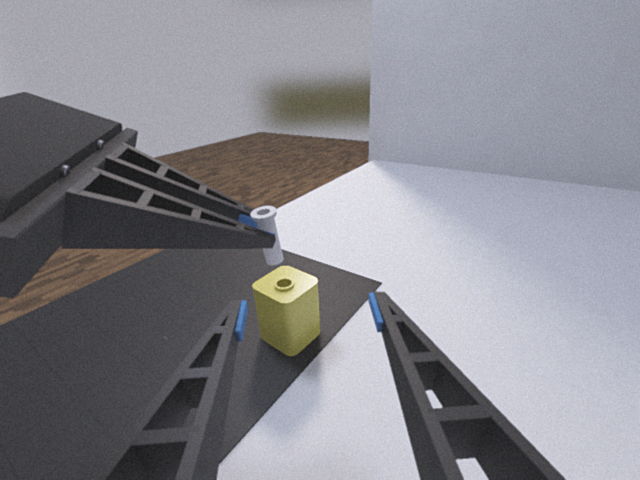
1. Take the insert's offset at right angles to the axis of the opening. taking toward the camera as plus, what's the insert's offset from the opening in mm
+44.5 mm
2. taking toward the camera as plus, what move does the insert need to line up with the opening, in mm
-44.5 mm
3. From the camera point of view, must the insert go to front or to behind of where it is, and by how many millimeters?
To behind, 44.5 mm
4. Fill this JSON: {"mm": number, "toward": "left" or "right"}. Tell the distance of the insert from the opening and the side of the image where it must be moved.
{"mm": 3.8, "toward": "right"}
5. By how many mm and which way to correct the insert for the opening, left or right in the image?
3.8 mm right
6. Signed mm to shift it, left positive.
-3.8 mm
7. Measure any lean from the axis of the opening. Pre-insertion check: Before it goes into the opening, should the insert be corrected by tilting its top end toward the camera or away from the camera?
Its top end should be tilted 4° away from the camera.
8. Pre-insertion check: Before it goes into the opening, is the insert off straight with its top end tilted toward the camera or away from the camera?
Its top end is tilted 4° toward the camera.
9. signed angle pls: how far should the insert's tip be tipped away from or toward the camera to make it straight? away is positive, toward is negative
-4°
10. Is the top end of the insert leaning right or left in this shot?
Left.
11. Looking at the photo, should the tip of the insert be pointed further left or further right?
It should be pointed further left.
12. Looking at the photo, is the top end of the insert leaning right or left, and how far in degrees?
Left, 5°
